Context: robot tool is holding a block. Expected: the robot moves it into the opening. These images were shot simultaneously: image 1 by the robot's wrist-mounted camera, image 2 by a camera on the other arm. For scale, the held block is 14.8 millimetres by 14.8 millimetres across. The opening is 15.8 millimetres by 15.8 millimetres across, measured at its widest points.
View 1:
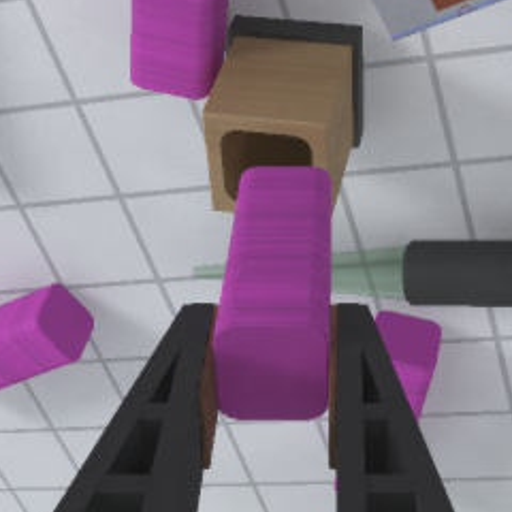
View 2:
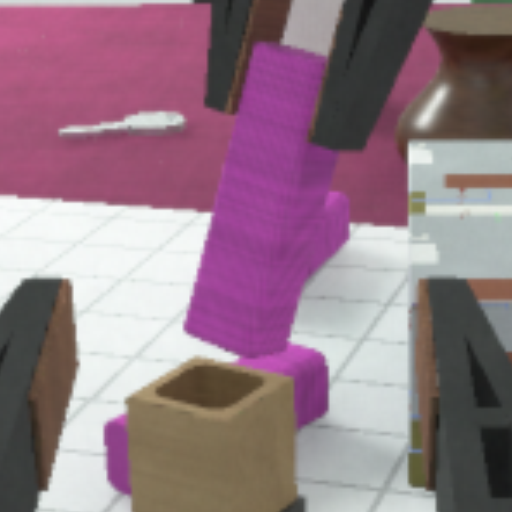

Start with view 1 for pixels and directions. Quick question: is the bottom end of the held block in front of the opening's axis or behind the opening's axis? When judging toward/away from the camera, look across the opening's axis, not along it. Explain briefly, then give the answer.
View 1: tip at (286, 207), opening at (267, 170)
View 2: tip at (234, 341), opening at (210, 386)
Let g be the gap along the axis, d the offset away from view 1's camera, and s the offset to the right in view 1
s ≈ 5.0 mm
In view 1 it looks 4.6 mm out along the axis: 0.65 g + 0.76 d - 0.01 s = 4.6
In view 2 it looks 7.4 mm out along the axis: 0.92 g - 0.24 d - 0.32 s = 7.4
Solving: g = 9.3 mm, d = -1.8 mm
So: In front
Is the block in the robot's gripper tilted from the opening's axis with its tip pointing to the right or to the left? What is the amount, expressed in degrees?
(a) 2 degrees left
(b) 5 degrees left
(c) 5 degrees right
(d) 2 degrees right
b
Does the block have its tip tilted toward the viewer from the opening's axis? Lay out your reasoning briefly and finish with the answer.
Tip at (286, 207)
30 mm back along its center line: (278, 298)
If it were straight, that would be at (244, 337)
The difference has a component of 41.0 px toward the viewer
At about 4.76 px/mm, that's 41.0 / 4.76 = 8.6 mm
Its tail end leans asin(8.6 / 30) = 17° that way, so its tip points away from the viewer
So: No
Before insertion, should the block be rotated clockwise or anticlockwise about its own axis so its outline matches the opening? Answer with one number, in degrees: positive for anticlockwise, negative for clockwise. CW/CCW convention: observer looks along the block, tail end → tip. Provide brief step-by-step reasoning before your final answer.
Across its tip, its midline runs from (241, 207) to (331, 207)
Matched to the opening, that would run from (241, 207) to (331, 208)
So it's rolled about 1° anticlockwise
So: -1
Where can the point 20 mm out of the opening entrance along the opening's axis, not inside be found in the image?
(240, 248)
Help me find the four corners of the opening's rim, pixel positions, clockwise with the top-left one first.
(218, 128), (311, 137), (314, 211), (225, 202)
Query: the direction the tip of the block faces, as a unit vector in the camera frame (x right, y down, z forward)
[0.00, -0.49, 0.87]
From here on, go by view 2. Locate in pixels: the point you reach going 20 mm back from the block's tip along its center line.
(263, 228)
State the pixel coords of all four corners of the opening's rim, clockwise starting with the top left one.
(146, 393), (199, 362), (273, 378), (222, 412)
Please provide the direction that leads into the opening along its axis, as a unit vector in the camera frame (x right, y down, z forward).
[0.02, 0.94, 0.34]
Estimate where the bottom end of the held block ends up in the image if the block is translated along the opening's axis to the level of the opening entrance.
(236, 391)
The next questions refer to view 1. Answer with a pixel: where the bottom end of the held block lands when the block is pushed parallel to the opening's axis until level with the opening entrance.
(297, 172)
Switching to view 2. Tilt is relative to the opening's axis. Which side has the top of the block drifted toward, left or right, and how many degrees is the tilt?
Right, 16°
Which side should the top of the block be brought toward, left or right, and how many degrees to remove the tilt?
Left, 16°
